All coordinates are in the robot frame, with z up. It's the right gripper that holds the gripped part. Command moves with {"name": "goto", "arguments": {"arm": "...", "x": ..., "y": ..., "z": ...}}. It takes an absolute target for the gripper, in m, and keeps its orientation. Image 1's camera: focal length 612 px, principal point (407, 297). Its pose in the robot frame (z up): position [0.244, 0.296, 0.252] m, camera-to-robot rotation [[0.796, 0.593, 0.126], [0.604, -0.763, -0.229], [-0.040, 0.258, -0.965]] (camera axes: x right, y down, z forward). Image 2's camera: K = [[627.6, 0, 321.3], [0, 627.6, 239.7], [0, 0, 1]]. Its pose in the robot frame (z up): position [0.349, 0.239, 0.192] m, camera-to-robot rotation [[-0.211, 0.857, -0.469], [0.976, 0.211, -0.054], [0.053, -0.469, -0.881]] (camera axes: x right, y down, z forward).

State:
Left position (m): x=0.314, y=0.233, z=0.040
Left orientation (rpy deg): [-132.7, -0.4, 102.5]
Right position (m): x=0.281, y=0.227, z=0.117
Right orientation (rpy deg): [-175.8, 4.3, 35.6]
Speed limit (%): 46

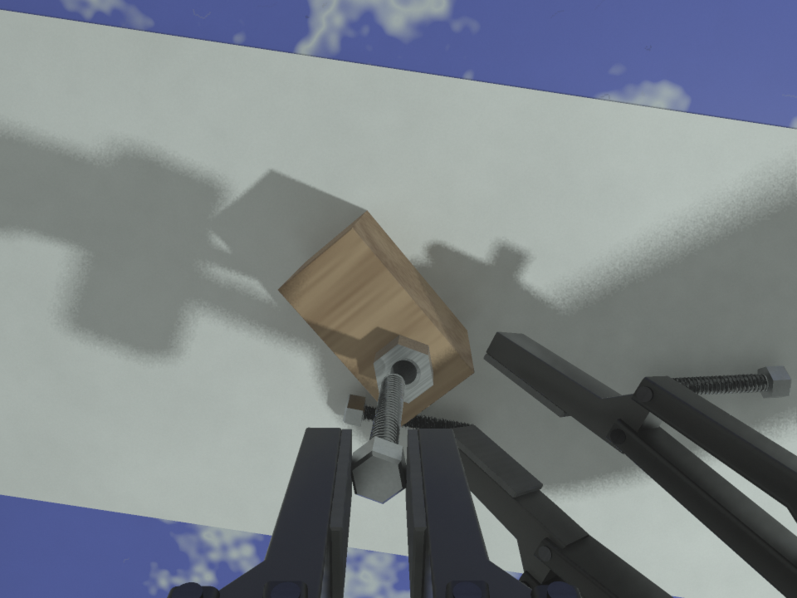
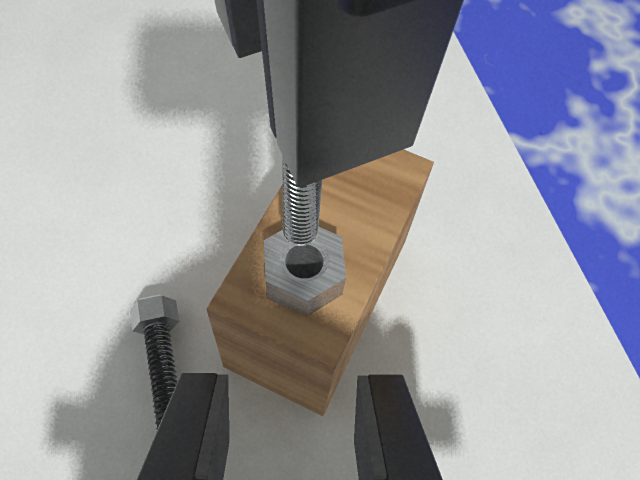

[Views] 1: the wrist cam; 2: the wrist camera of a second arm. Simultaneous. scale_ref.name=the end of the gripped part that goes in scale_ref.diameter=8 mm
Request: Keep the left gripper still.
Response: {"name": "goto", "arguments": {"arm": "left", "x": 0.314, "y": 0.233, "z": 0.040}}
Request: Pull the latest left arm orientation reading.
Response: [-132.7, -0.4, 102.5]
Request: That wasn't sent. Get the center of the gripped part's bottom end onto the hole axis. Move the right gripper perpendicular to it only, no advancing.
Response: {"name": "goto", "arguments": {"arm": "right", "x": 0.283, "y": 0.229, "z": 0.117}}
